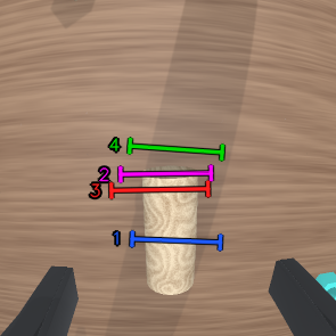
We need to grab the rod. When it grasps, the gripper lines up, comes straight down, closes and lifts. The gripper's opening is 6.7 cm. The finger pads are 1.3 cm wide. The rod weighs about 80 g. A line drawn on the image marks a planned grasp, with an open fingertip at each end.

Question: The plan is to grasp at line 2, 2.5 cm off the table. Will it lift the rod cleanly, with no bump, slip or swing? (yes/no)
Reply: yes
